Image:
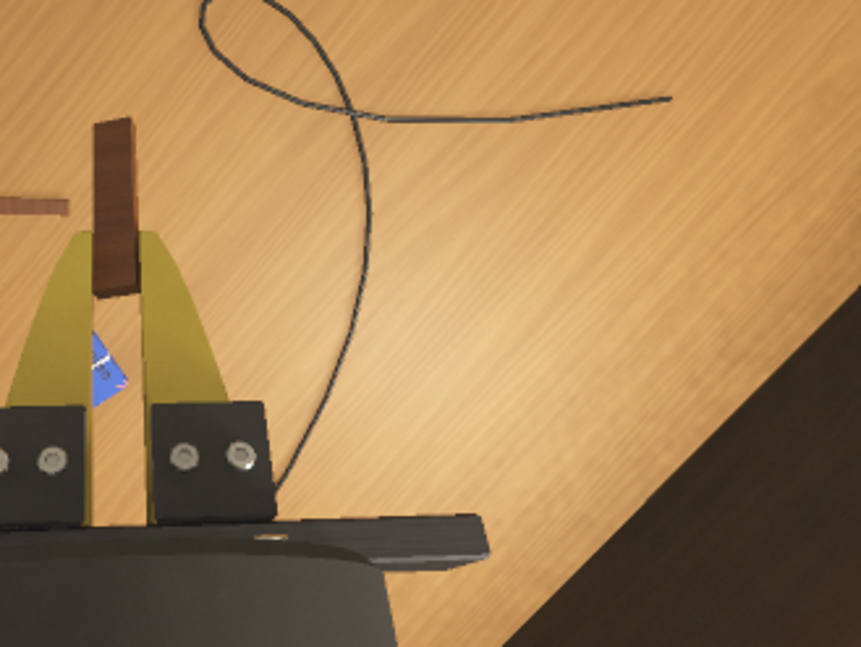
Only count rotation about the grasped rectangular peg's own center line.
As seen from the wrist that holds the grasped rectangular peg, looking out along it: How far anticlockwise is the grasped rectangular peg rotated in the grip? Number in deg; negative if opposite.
16
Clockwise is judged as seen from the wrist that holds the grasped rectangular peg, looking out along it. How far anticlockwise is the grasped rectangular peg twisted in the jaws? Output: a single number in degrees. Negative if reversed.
16
